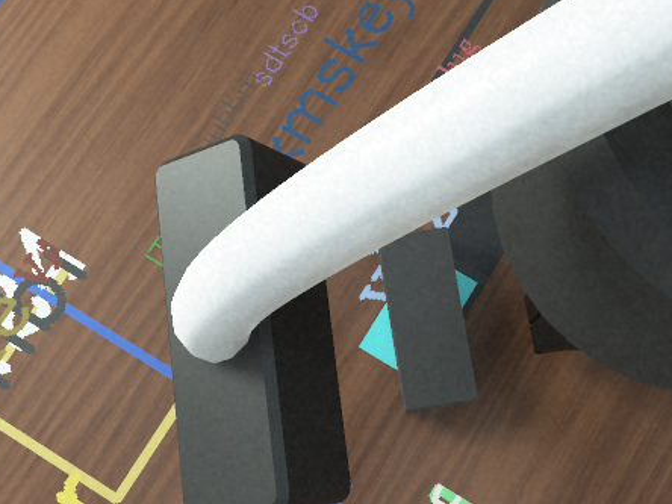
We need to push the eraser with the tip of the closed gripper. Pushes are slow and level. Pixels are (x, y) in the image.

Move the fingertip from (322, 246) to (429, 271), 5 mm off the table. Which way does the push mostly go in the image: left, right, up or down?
right

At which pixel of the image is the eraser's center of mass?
(425, 320)

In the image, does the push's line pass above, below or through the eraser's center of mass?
Above it

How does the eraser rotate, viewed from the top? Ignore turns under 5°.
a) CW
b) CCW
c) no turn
a
